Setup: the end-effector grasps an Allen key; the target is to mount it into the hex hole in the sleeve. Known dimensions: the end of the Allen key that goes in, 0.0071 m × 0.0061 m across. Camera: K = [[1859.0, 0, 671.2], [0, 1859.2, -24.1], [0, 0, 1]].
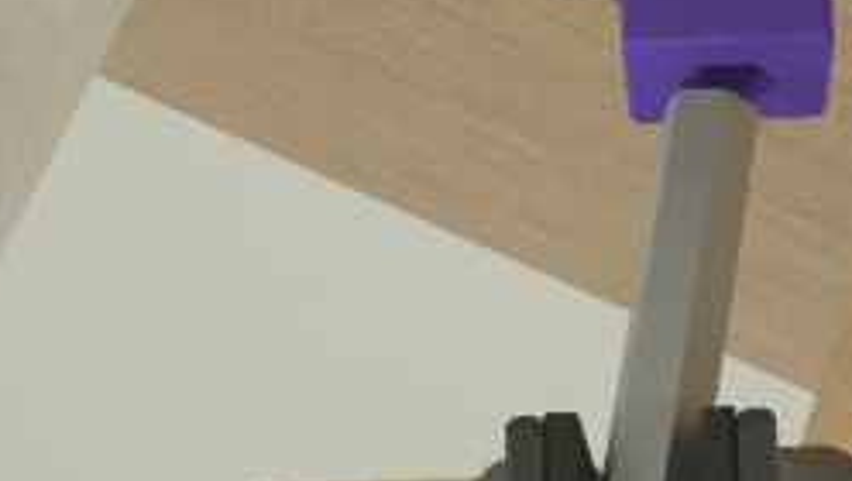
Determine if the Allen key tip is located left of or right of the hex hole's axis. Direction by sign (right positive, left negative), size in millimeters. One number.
-1.1
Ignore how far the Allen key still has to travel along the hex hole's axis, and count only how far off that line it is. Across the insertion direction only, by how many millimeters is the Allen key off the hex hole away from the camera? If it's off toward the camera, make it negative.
-1.4 mm
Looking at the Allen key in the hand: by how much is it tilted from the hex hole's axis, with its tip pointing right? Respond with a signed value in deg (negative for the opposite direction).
11
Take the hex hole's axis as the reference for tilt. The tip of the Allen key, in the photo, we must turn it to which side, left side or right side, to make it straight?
left
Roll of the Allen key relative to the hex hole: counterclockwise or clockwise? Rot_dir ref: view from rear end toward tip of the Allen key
counterclockwise
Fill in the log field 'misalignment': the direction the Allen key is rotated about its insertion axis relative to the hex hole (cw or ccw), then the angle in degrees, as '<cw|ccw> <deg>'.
ccw 14
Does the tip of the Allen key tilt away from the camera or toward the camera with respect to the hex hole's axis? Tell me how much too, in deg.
away, 1°
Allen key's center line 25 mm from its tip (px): [658, 443]
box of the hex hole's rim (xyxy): [680, 64, 775, 102]
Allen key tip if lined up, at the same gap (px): [729, 110]
